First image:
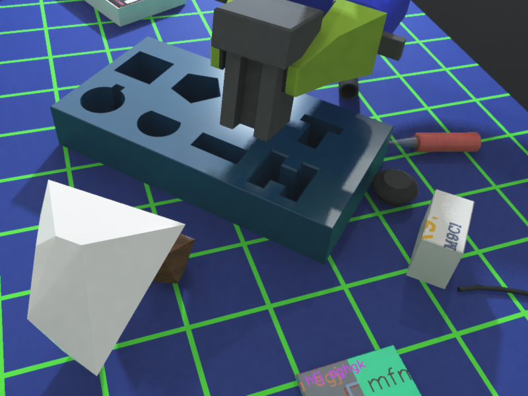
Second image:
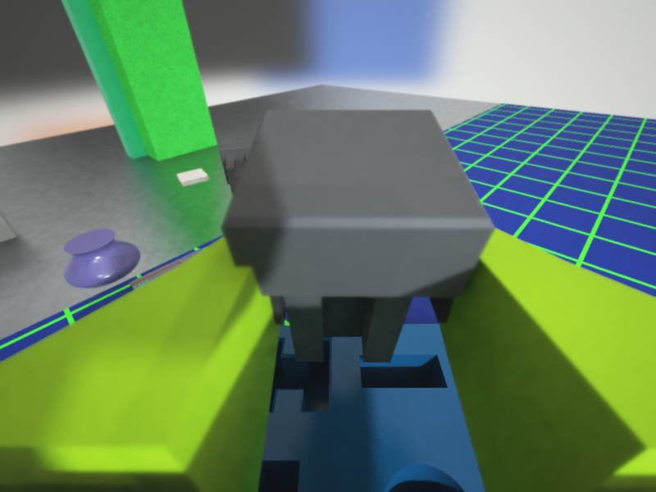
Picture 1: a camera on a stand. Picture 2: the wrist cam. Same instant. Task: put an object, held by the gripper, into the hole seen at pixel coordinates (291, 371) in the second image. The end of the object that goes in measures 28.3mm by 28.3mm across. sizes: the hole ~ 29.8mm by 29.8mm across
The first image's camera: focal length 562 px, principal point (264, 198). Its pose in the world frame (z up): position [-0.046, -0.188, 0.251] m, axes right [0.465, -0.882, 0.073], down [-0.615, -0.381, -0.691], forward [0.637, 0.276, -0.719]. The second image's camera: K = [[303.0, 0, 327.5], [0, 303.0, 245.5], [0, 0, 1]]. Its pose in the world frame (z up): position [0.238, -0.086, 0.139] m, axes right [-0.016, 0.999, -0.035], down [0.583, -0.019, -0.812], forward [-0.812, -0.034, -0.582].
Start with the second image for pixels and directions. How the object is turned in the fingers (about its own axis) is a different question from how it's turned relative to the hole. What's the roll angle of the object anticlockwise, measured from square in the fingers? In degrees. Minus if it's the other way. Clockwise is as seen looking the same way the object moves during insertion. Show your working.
Across its tip, its midline runs from (302, 321) to (381, 321)
Square in the fingers, that would run from (302, 321) to (381, 321)
So it's rolled about 0°
Answer: 0
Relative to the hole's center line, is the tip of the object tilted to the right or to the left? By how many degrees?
0°
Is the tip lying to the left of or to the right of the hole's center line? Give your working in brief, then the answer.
Tip at (342, 321), hole at (291, 371)
Gap along the axis ≈ 28.1 mm
Pushed straight in, it lands at (342, 369)
Its miss has a component of 51.7 px to the right
Scale that way ≈ 2.57 px/mm
Offset = 51.7 / 2.57 = 20.1 mm
Answer: Right
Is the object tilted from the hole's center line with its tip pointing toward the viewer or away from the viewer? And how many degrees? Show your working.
Tip at (342, 321)
50 mm back along its center line: (348, 204)
If it were straight, that would be at (340, 182)
The difference has a component of 19.1 px toward the viewer
At about 2.03 px/mm, that's 19.1 / 2.03 = 9.4 mm
Its upper end leans asin(9.4 / 50) = 11° that way, so its tip points away from the viewer
Answer: Away, 11°
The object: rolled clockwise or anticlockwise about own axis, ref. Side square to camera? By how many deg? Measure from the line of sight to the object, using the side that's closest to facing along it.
Anticlockwise, 4°
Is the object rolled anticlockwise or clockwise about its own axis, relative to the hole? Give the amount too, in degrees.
0°
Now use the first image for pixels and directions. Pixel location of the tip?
(255, 124)
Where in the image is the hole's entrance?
(283, 174)
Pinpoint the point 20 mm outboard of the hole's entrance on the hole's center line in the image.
(287, 148)
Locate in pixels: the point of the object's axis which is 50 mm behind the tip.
(267, 34)
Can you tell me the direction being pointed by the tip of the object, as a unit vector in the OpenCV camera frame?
[-0.13, 0.81, 0.58]
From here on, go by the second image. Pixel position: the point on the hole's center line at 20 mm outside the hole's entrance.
(285, 338)
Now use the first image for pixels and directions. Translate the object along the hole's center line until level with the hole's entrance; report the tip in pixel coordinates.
(252, 162)
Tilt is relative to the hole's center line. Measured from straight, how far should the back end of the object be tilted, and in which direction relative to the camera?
11°, toward the camera
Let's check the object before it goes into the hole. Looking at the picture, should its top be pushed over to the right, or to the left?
Left
